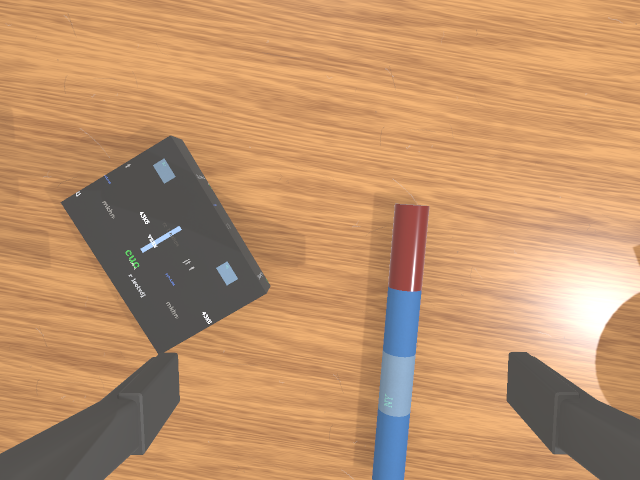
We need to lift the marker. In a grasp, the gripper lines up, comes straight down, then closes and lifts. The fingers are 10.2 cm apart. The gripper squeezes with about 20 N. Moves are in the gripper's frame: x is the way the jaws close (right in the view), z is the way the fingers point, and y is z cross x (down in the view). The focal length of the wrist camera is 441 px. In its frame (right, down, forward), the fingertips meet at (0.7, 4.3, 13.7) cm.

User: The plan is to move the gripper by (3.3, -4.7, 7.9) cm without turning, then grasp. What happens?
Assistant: It's held firmly, and lifts cleanly.

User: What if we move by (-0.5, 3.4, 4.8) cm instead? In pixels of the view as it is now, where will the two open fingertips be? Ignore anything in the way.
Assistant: (206, 406) and (445, 406)

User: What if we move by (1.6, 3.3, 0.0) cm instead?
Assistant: (232, 475) and (551, 475)
